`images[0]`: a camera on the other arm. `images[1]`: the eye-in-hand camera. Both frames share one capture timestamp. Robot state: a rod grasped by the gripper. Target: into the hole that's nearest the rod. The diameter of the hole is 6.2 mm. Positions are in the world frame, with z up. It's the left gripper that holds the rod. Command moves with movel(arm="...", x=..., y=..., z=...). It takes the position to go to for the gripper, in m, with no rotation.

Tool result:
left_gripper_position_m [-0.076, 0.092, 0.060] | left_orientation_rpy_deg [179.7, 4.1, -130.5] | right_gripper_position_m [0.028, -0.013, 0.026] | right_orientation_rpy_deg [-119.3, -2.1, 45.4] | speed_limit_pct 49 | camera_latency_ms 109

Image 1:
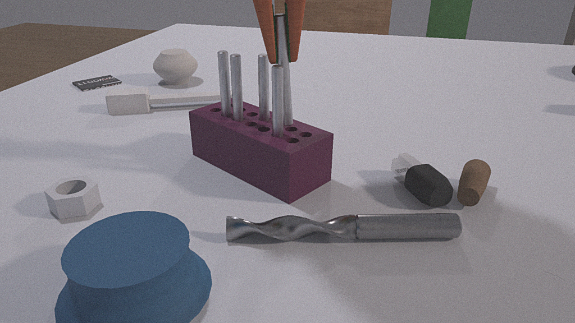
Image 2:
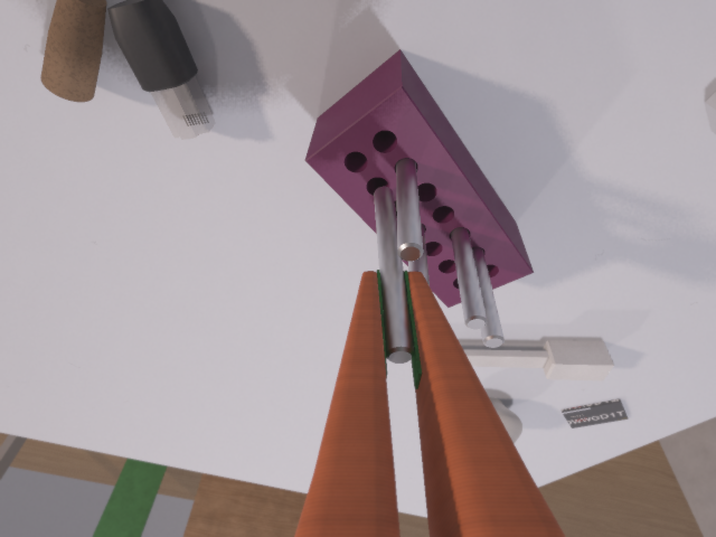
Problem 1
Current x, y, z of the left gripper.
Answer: [-0.076, 0.092, 0.060]
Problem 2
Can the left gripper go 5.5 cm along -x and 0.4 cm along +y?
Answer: movel(arm="left", x=-0.131, y=0.096, z=0.060)
